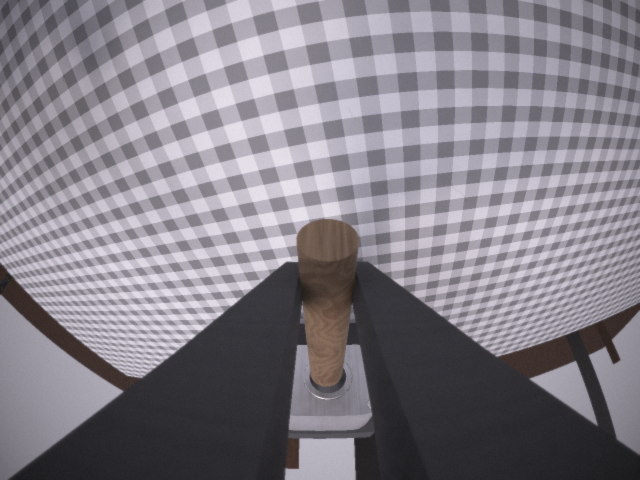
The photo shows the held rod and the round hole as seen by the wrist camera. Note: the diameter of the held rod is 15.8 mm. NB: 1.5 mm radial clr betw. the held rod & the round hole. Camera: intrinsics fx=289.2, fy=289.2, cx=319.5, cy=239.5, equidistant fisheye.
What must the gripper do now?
It's lined up and straight, so push it straight in.
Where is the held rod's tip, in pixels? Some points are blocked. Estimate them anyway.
(326, 371)
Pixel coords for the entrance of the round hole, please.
(327, 376)
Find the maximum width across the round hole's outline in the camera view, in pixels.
37 px
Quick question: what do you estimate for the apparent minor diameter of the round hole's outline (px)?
33 px
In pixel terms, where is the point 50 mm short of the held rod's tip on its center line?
(326, 320)
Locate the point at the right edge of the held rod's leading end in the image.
(342, 372)
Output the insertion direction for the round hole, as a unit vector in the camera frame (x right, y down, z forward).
[0.01, 0.74, 0.67]
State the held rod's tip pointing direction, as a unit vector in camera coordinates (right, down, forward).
[0.01, 0.74, 0.67]
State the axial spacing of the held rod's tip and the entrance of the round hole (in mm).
6.3 mm
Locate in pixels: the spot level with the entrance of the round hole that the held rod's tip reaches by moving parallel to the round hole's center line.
(326, 376)
